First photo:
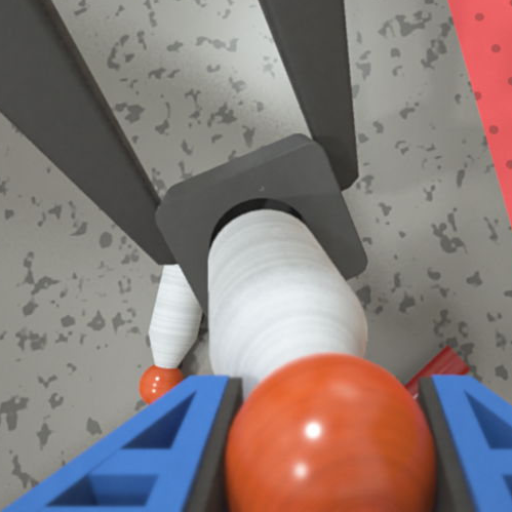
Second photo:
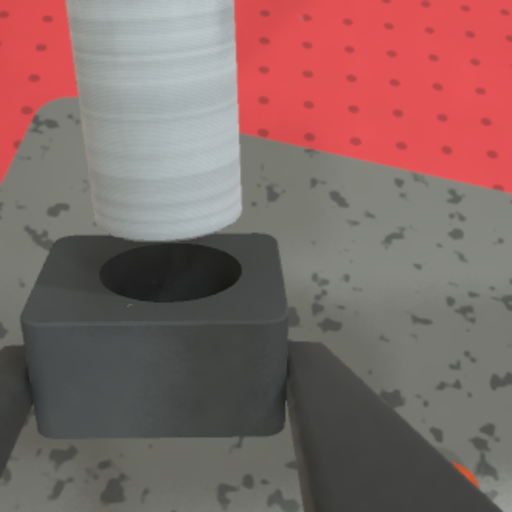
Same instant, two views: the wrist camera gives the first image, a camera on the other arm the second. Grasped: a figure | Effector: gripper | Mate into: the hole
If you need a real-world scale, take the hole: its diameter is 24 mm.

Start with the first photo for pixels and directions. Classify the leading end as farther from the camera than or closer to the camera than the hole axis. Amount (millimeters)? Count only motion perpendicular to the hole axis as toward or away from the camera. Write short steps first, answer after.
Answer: The first photo: leading end at (264, 262), hole at (262, 248)
The second photo: leading end at (168, 216), hole at (170, 270)
Let g be the gap along the axis, d the offset away from the first photo's camera, and s the offset to the right in the first photo
s ≈ -0.1 mm
In the first photo it looks 3.2 mm out along the axis: 0.32 g + 0.95 d = 3.2
In the second photo it looks 8.8 mm out along the axis: 0.91 g + 0.39 d + 0.11 s = 8.8
Solving: g = 9.6 mm, d = 0.1 mm
Answer: Farther, 0.1 mm

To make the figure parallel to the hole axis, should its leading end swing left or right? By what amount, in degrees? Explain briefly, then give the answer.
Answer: Leading end at (264, 262)
50 mm back along its center line: (312, 405)
If it were straight, that would be at (295, 408)
The difference has a component of 16.8 px right
At about 8.49 px/mm, that's 16.8 / 8.49 = 2.0 mm
Its back end leans asin(2.0 / 50) = 2° that way, so its leading end points left
Answer: Right, 2 degrees
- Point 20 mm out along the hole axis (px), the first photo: (269, 280)
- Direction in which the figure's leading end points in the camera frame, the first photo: [-0.24, -0.23, 0.94]
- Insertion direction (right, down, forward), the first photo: [-0.20, -0.23, 0.95]
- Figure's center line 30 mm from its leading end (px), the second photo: (151, 15)
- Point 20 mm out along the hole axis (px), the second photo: (165, 152)
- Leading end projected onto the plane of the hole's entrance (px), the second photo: (171, 270)
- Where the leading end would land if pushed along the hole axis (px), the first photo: (261, 248)
